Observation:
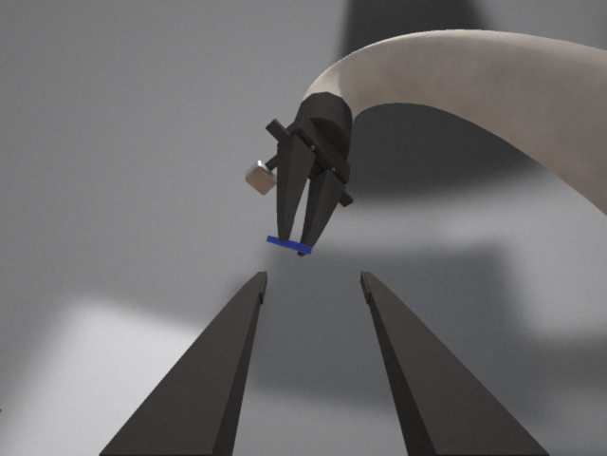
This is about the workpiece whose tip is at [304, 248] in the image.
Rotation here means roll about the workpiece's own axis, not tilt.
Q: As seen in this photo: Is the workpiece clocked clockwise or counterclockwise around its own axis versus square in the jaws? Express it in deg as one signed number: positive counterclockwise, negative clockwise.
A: +17
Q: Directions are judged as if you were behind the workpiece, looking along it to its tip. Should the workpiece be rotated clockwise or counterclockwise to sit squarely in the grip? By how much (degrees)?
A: Counterclockwise, 17°
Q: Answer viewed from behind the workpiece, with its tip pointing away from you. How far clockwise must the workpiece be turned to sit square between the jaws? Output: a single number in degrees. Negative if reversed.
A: -17
